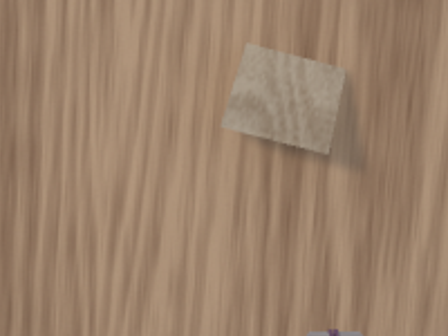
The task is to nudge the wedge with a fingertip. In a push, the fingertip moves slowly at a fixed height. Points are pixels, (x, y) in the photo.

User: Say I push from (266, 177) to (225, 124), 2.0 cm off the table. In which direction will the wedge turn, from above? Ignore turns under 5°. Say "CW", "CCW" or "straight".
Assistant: CW
